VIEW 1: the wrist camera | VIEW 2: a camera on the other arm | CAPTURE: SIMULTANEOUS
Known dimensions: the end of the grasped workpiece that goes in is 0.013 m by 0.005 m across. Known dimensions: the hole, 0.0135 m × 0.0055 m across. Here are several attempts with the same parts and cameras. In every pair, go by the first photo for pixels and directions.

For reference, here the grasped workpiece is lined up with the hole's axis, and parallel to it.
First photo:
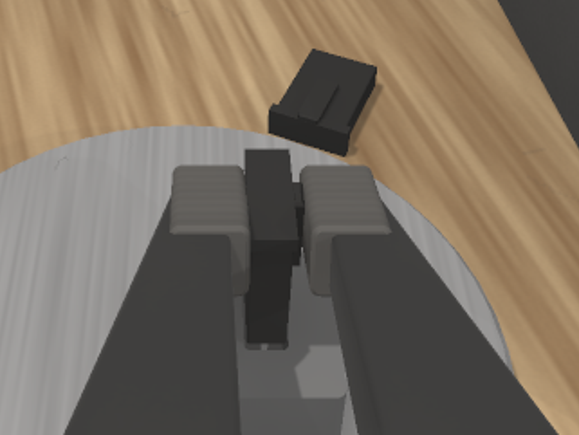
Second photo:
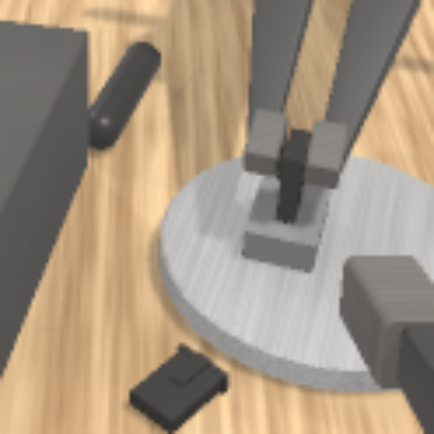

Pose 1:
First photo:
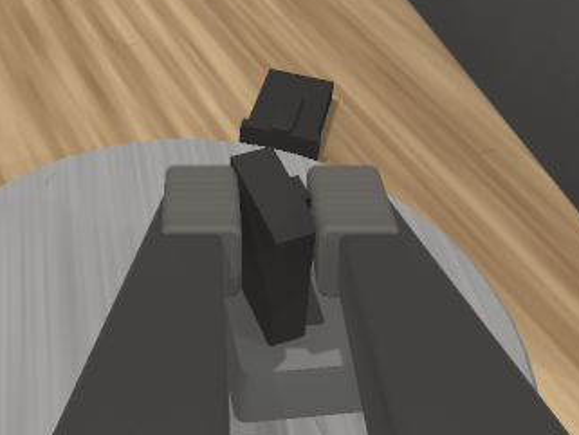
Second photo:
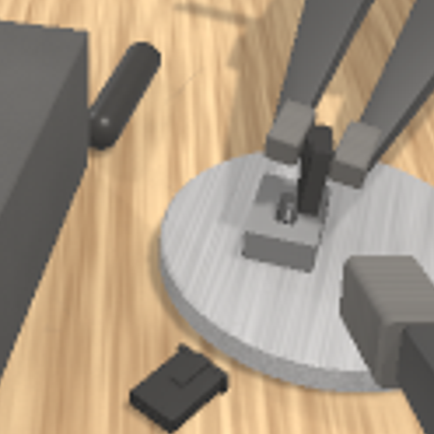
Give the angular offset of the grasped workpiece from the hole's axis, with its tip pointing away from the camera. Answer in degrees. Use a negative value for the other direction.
6
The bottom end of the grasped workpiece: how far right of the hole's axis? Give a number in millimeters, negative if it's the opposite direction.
-3
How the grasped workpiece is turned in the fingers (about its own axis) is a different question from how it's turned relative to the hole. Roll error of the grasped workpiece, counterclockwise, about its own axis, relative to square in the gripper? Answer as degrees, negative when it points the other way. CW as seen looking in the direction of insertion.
20

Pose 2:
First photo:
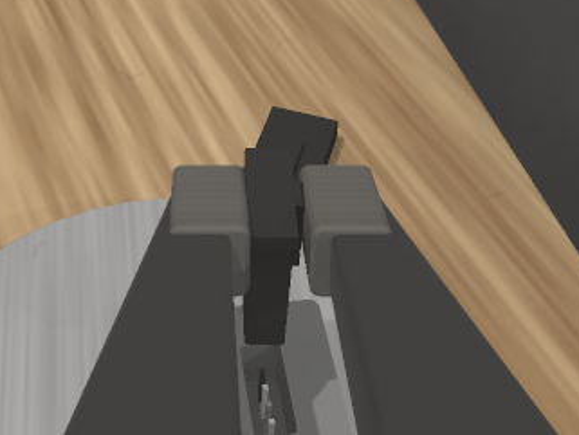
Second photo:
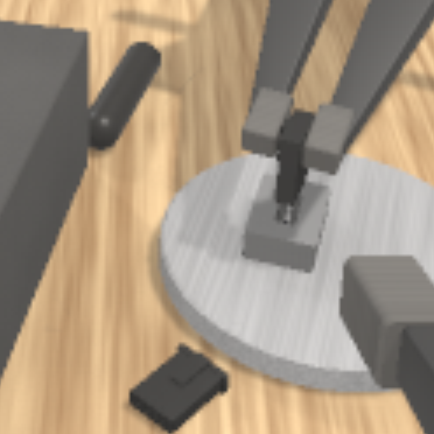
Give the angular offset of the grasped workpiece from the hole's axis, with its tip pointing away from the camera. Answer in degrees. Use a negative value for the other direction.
-1
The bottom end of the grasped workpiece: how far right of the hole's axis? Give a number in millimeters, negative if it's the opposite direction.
-1
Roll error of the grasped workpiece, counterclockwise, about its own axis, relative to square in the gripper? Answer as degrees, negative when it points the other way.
0

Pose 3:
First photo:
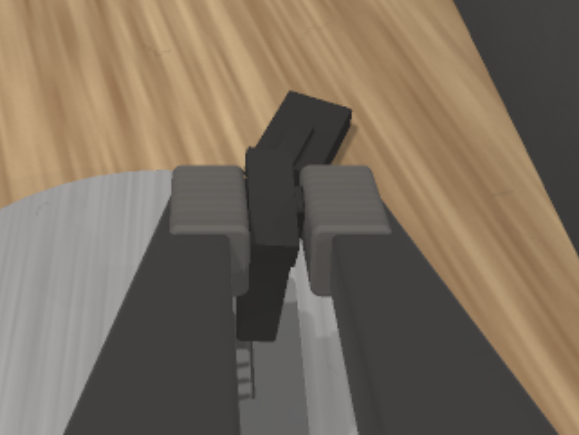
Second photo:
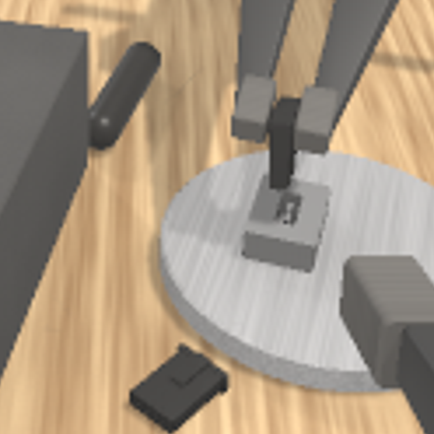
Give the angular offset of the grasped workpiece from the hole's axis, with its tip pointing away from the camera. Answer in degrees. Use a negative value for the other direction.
3
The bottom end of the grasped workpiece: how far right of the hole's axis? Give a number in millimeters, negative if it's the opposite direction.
2
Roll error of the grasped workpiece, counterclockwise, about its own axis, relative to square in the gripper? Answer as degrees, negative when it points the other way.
0

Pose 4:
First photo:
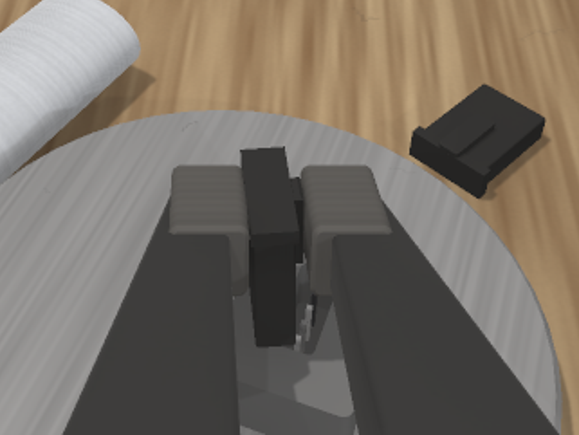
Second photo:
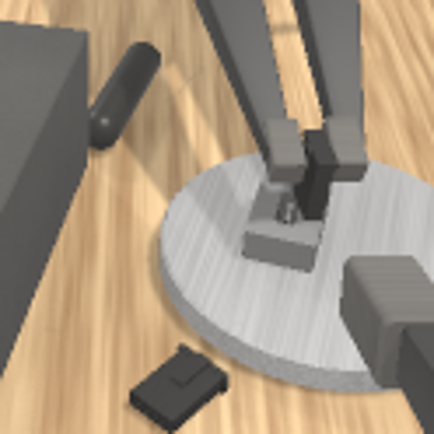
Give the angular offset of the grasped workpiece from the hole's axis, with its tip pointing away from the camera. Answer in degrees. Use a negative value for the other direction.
-3
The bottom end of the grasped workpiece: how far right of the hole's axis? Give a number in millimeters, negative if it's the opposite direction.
-5
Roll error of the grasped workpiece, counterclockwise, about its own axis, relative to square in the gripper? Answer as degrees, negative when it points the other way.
3

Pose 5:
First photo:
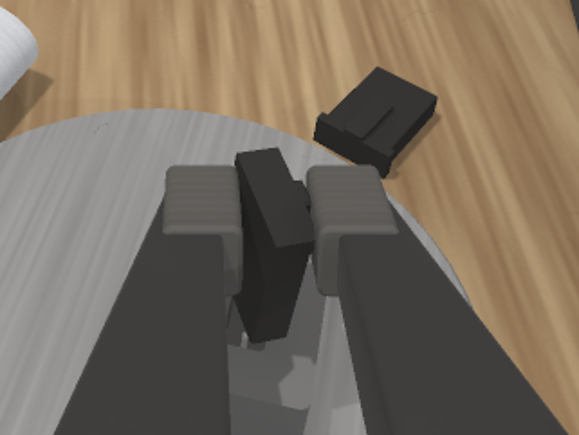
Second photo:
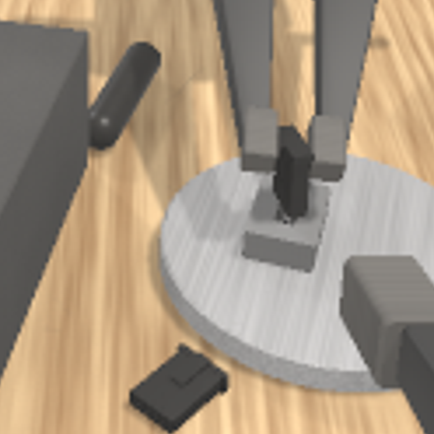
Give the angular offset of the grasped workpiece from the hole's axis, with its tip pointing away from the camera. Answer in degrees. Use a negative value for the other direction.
1
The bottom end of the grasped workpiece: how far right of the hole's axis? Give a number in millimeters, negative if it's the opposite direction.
0
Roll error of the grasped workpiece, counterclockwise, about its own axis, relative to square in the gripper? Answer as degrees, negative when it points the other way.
17
